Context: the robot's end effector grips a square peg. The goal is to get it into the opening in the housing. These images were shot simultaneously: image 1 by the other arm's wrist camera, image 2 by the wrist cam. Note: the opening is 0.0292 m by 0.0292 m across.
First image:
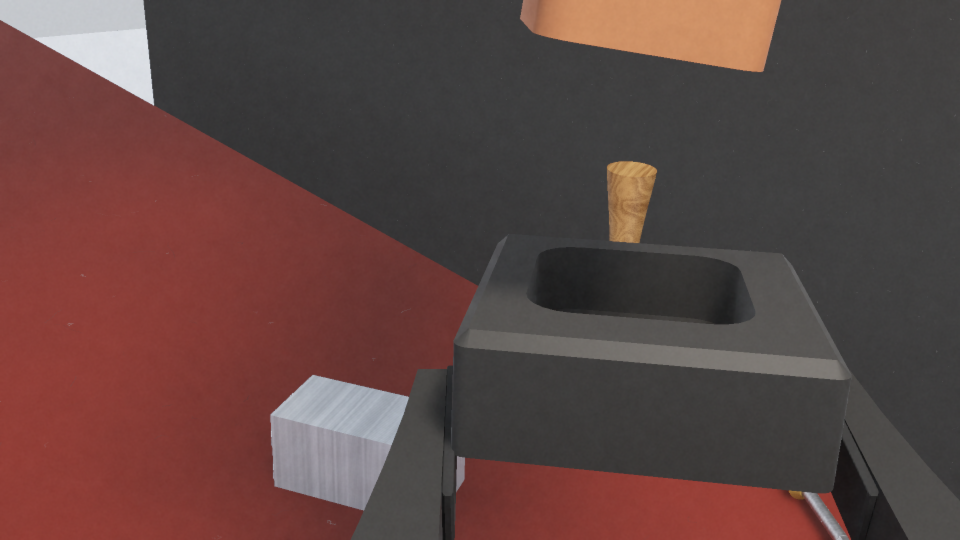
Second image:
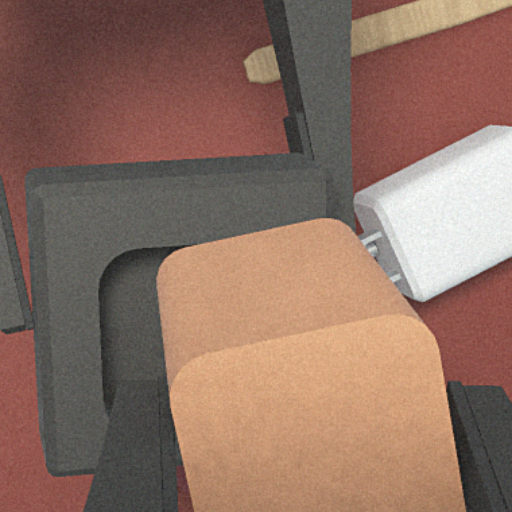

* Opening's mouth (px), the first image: (638, 281)
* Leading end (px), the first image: (633, 42)
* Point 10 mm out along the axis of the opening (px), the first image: (644, 210)
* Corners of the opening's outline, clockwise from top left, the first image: (541, 244), (736, 258), (761, 328), (521, 308)
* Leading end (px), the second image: (271, 330)
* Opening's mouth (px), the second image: (197, 338)
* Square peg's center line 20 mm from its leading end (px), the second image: (291, 384)
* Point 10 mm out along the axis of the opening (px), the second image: (210, 359)
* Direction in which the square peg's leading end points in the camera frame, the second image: [-0.04, -0.25, 0.97]
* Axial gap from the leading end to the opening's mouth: 32.7 mm
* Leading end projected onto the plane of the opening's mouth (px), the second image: (218, 267)
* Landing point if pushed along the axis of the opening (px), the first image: (612, 306)

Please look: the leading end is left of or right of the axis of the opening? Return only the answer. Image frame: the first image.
Left

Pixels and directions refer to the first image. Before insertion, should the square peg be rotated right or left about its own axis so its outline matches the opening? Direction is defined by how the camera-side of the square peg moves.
Left

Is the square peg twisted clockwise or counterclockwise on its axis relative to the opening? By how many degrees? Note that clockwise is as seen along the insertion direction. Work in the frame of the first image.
10 deg counterclockwise

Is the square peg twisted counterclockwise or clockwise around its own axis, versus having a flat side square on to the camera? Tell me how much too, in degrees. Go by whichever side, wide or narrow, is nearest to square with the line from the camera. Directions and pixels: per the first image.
12 deg counterclockwise

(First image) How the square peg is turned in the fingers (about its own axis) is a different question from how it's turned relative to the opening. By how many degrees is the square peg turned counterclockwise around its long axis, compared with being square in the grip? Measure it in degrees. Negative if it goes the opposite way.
14

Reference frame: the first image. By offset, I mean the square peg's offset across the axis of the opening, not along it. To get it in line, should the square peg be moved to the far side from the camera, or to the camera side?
To the far side from the camera, 11.0 mm.

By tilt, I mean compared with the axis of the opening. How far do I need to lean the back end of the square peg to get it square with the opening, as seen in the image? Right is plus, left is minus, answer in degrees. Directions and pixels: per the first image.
-7°

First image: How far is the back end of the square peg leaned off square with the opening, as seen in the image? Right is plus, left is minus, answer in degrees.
7°
